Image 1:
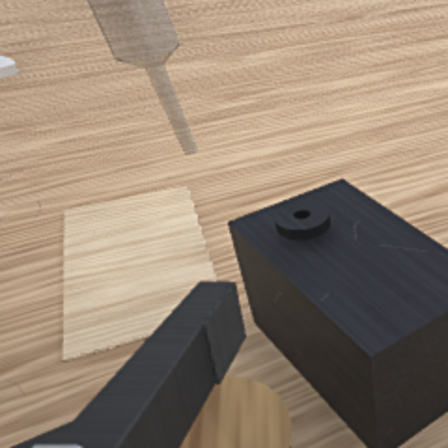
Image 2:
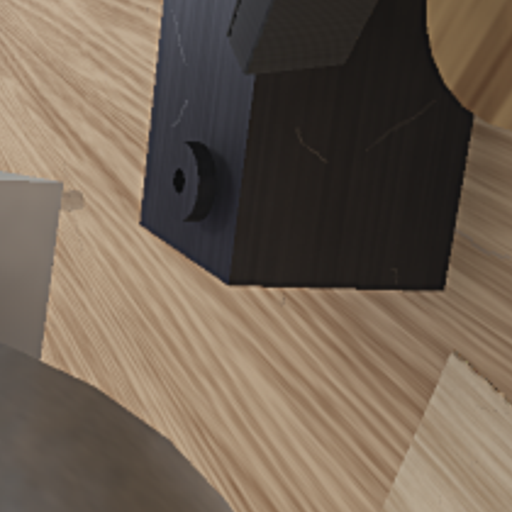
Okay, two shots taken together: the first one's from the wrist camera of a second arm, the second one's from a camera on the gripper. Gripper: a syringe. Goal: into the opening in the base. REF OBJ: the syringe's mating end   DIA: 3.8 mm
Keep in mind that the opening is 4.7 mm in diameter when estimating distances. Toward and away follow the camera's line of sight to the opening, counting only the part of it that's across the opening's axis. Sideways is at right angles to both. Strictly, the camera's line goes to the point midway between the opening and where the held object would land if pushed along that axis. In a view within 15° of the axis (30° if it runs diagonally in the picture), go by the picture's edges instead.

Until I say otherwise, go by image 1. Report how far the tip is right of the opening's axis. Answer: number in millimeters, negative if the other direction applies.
-22.3
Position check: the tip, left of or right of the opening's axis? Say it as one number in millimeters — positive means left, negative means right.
22.3
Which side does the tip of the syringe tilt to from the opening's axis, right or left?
Right
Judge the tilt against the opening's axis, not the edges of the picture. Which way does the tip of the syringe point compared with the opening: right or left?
Right
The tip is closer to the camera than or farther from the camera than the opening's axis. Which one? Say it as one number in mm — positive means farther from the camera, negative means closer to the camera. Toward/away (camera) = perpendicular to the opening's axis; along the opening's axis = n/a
-10.5
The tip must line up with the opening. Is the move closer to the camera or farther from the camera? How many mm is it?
Farther, 10.5 mm
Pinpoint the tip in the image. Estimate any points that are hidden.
(191, 151)
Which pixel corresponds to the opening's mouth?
(301, 214)
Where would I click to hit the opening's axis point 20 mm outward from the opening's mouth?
(291, 147)
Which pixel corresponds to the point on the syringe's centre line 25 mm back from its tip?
(140, 32)
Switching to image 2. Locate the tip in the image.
(80, 199)
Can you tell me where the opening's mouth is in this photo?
(179, 181)
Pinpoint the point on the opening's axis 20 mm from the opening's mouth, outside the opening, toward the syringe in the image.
(75, 177)
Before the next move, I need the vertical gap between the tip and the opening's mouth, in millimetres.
27.4 mm
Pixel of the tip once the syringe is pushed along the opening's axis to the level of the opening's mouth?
(248, 205)
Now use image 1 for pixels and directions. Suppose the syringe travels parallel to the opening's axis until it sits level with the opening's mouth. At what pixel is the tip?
(220, 251)
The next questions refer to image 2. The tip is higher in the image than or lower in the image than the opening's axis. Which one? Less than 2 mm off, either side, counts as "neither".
Lower
